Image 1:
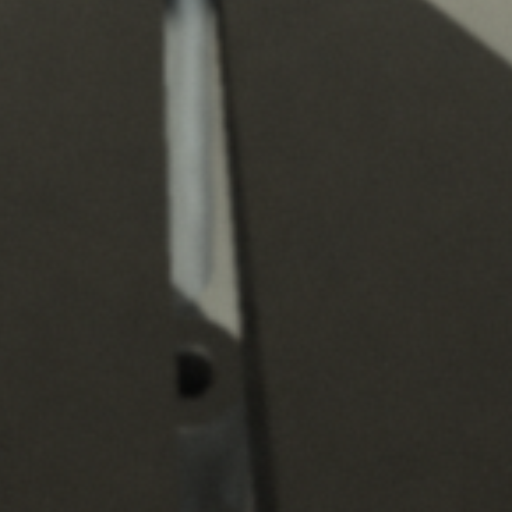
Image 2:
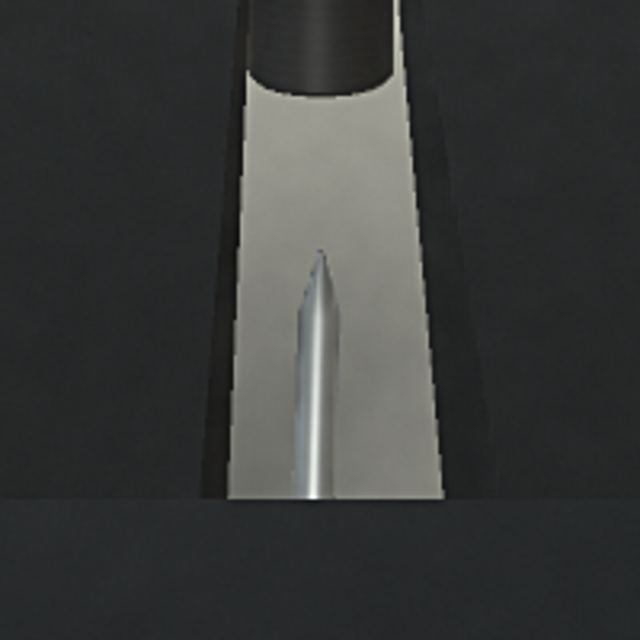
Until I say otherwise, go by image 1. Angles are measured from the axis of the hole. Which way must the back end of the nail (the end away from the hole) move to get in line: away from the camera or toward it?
Away from the camera
